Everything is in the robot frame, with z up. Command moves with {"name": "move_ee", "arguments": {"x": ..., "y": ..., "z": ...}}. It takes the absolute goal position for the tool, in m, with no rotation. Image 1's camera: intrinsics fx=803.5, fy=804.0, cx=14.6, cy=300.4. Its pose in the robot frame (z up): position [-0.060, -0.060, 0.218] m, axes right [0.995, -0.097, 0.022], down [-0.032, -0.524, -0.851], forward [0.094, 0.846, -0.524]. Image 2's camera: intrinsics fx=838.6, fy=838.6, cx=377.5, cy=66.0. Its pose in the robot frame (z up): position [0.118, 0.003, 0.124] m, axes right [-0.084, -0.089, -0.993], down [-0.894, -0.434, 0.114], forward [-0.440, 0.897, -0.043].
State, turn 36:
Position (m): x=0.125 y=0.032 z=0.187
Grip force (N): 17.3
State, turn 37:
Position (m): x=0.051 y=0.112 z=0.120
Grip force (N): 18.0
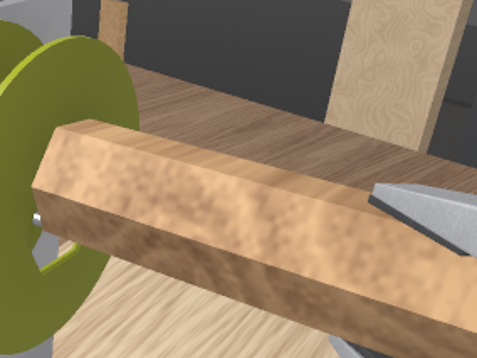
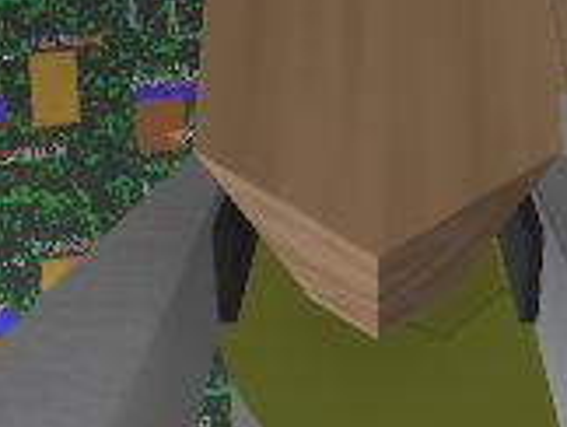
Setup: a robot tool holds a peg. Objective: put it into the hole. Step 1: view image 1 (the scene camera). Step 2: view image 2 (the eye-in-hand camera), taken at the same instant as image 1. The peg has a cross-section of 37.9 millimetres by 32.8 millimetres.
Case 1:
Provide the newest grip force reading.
18.0 N
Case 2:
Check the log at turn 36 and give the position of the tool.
x=0.125 y=0.032 z=0.187
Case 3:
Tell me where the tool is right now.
x=0.051 y=0.112 z=0.120
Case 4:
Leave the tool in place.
{"name": "move_ee", "arguments": {"x": 0.051, "y": 0.112, "z": 0.120}}
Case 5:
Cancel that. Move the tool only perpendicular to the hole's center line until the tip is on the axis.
{"name": "move_ee", "arguments": {"x": 0.051, "y": 0.112, "z": 0.106}}
